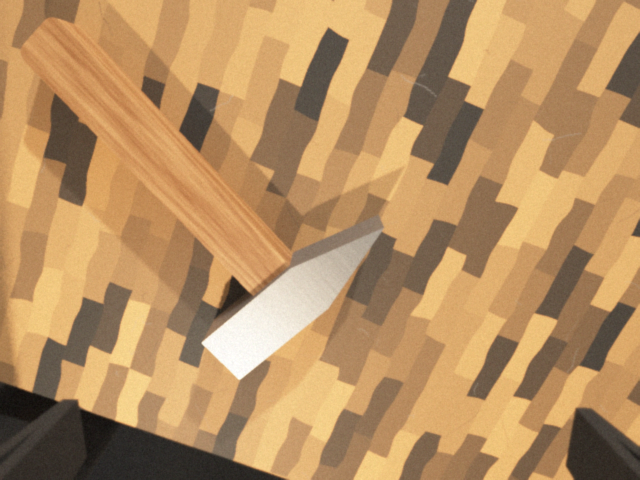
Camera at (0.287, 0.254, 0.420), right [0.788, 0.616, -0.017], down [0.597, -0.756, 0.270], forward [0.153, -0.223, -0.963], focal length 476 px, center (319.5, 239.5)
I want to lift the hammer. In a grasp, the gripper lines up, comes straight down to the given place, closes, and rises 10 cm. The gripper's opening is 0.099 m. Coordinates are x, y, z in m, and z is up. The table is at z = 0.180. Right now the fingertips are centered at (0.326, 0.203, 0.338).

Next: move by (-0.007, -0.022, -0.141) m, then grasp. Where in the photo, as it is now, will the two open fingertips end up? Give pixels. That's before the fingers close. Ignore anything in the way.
(188, 265) and (387, 268)

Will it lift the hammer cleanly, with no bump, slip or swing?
No
